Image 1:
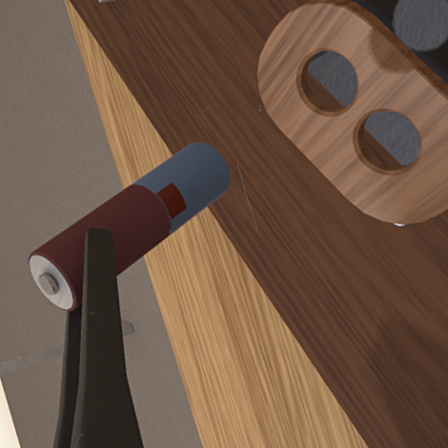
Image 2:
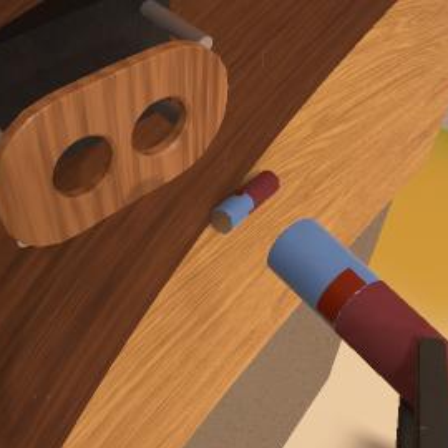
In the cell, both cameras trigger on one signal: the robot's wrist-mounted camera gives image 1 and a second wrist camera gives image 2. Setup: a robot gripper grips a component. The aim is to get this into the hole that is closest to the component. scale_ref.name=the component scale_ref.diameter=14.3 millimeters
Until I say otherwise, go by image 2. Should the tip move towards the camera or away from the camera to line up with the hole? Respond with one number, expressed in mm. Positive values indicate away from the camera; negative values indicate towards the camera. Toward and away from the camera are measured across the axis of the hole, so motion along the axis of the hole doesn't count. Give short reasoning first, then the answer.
Image 2: tip at [291, 243], hole at [161, 128]
Image 1: tip at [206, 169], hole at [326, 83]
Let g be the gap along the axis, d the offset away from image 2's camera, and s the offset downward in image 2
s ≈ 0.8 mm
In image 2 it looks 37.3 mm out along the axis: 0.75 g + 0.67 d = 37.3
In image 1 it looks 31.3 mm out along the axis: 0.6 g - 0.52 d - 0.61 s = 31.3
Solving: g = 51.4 mm, d = -1.8 mm
So: 1.8
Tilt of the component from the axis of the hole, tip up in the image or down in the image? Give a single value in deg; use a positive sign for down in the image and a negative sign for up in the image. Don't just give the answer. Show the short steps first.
Tip at [291, 243]
30 mm back along its center line: [389, 335]
If it were straight, that would be at [393, 331]
The difference has a component of 5.4 px down in the image
At about 4.99 px/mm, that's 5.4 / 4.99 = 1.1 mm
Its rear end leans asin(1.1 / 30) = 2° that way, so its tip points up in the image
So: -2
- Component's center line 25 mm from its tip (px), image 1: [135, 221]
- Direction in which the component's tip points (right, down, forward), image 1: [0.71, -0.54, 0.45]
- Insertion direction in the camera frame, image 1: [0.74, -0.51, 0.44]
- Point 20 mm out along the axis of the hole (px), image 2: [208, 168]
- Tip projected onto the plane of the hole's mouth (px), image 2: [156, 128]
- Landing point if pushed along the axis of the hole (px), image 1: [328, 89]
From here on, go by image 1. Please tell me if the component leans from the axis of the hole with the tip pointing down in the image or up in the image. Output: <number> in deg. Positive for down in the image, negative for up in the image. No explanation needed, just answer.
-2
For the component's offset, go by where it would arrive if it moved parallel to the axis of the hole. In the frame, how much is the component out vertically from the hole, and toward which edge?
1.6 mm, toward the bottom edge
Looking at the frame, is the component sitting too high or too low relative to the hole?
Too low
